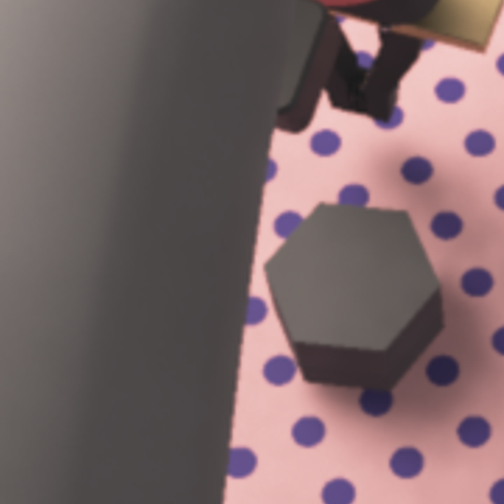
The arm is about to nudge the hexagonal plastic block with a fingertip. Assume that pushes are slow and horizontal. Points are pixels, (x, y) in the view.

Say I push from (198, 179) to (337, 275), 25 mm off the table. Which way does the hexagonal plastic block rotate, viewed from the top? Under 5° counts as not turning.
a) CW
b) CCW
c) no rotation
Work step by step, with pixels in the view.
In the view, it goes mostly right.
The center of mass is at (355, 297). Projected to the push's height, it's at (353, 286).
The push's line passes through the center of mass.
Pushing right, through the center of mass, slides it with almost no turn.
Answer: c
